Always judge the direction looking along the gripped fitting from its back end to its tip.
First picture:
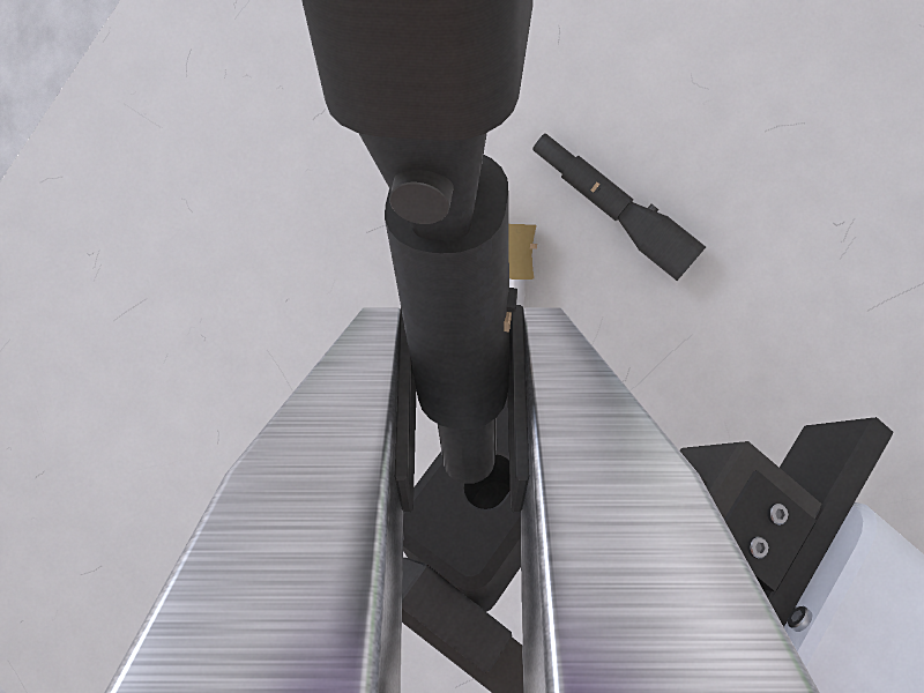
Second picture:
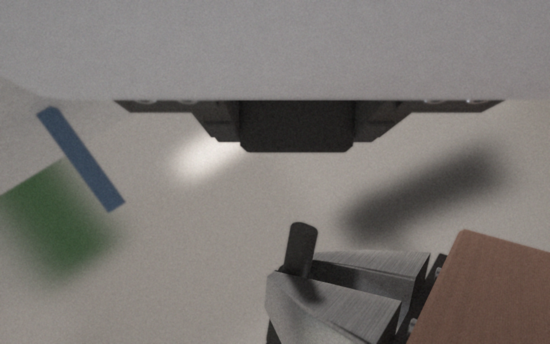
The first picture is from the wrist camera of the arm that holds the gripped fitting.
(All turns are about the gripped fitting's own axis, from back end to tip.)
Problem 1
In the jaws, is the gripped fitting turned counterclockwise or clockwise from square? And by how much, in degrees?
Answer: 8.0° clockwise
